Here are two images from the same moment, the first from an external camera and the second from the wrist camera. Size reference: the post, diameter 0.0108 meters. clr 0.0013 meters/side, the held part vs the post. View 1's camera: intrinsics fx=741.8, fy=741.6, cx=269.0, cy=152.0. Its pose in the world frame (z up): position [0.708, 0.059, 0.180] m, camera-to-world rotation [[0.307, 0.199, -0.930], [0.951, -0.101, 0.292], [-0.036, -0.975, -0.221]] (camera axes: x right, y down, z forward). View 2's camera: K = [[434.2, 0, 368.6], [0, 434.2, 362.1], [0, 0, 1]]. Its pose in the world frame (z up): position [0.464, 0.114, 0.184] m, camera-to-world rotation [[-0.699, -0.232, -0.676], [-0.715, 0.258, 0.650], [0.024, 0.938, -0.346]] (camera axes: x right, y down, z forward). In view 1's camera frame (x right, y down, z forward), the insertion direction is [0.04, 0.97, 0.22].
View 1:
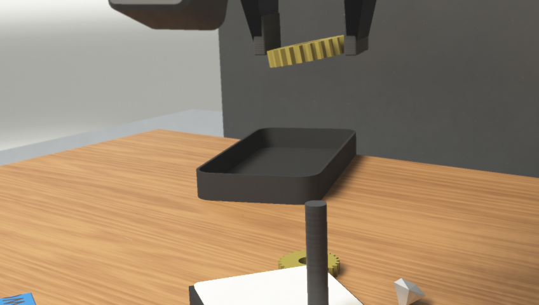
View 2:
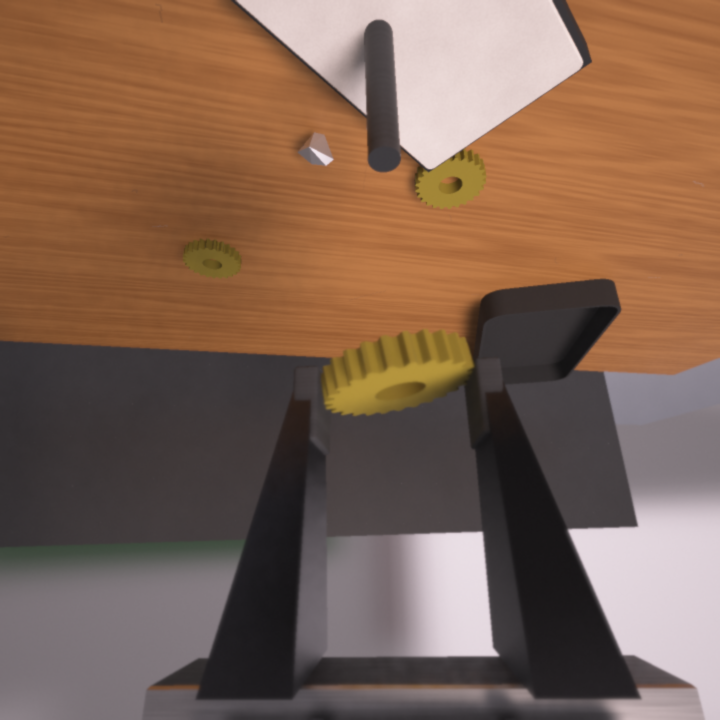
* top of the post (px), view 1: [315, 203]
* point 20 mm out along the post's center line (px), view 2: [386, 210]
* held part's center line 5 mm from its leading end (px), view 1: [309, 48]
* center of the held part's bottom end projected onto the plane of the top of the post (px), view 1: [314, 204]
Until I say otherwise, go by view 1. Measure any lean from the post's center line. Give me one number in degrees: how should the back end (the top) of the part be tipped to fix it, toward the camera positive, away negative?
+2.9°
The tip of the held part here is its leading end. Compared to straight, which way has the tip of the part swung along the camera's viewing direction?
Toward the camera
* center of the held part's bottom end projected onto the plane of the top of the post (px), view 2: [384, 155]
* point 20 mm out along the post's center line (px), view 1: [314, 163]
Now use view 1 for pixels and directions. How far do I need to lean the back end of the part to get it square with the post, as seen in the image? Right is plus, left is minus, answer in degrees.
9.7°
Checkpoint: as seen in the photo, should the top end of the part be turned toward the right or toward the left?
right
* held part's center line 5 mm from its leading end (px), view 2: [398, 381]
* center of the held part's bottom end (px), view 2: [394, 364]
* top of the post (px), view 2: [384, 159]
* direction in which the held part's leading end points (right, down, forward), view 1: [0.20, 0.97, 0.16]
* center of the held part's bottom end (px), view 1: [311, 58]
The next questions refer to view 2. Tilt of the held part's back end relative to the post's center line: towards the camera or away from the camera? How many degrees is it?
towards, 0.5 degrees
